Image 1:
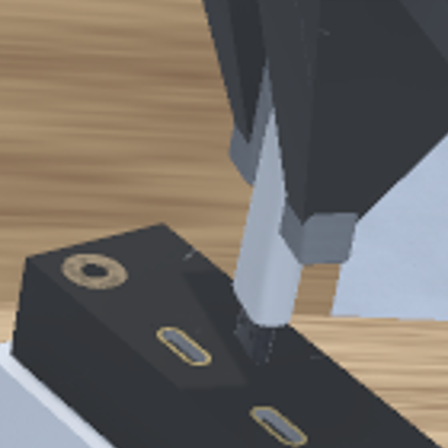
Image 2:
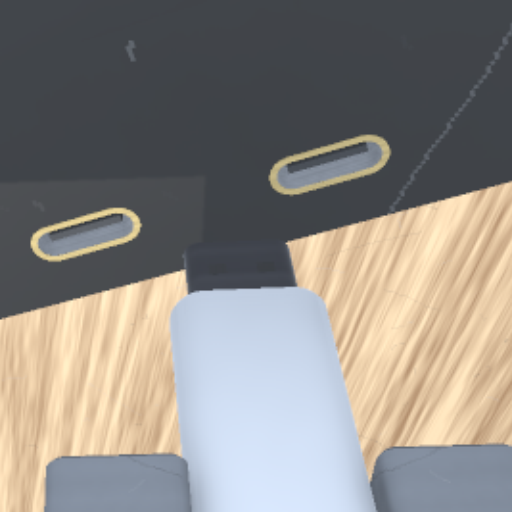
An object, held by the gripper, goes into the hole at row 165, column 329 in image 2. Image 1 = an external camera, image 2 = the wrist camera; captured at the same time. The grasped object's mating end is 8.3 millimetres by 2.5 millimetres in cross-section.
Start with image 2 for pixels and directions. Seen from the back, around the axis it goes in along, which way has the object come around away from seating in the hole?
Clockwise

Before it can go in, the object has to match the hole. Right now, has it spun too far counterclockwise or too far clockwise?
clockwise

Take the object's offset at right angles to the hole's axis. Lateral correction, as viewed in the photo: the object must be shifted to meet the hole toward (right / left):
Right

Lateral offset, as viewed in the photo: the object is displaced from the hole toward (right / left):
Left
